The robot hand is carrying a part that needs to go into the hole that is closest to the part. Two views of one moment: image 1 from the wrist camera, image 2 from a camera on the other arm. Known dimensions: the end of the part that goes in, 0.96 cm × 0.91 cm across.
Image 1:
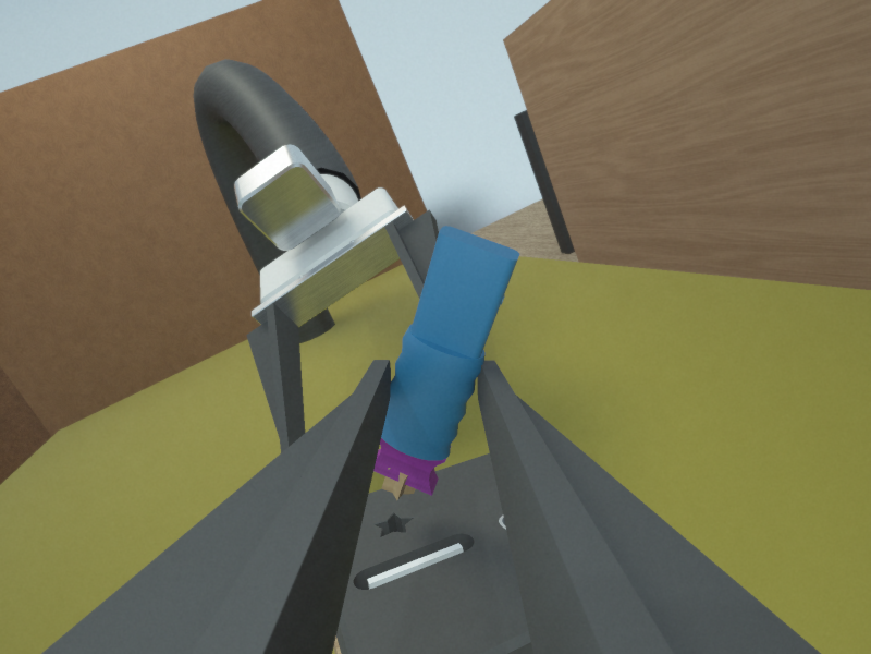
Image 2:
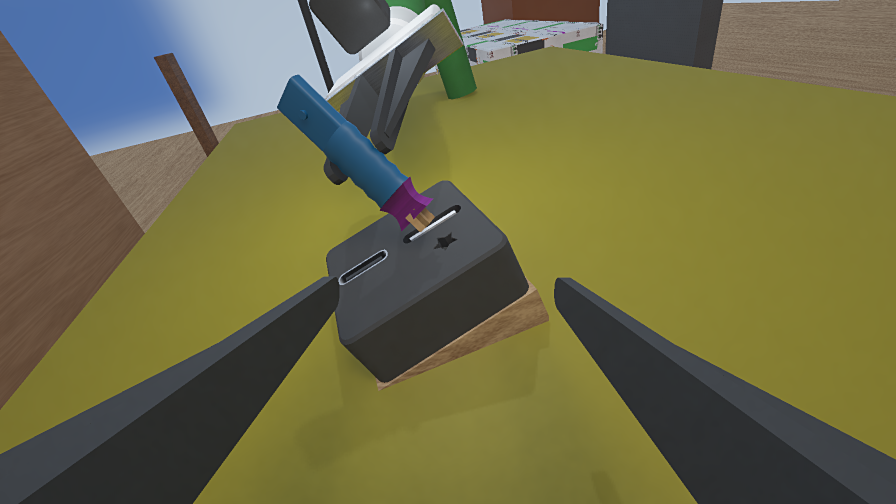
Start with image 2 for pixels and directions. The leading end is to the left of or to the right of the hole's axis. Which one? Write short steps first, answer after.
Leading end at (427, 225), hole at (444, 241)
Gap along the axis ≈ 11.6 mm
Pushed straight in, it lands at (438, 244)
Its miss has a component of 6.4 px to the left
Scale that way ≈ 2.19 px/mm
Offset = 6.4 / 2.19 = 2.9 mm
So: Left
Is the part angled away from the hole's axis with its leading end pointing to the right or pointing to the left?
Right
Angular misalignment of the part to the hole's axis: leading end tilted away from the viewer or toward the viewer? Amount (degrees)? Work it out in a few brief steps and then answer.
If it were straight, the part would be seen about 59° from end-on
It's seen about 87° from end-on
Its tail end leans 87 - 59 = 28° away from the viewer, so its leading end points toward the viewer
So: Toward, 28°
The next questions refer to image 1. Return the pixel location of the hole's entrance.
(393, 524)
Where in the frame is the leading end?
(397, 487)
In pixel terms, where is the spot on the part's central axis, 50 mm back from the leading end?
(443, 351)
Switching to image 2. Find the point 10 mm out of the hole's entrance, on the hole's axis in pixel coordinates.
(435, 225)
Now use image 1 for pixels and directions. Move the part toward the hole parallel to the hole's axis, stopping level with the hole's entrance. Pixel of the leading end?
(404, 522)
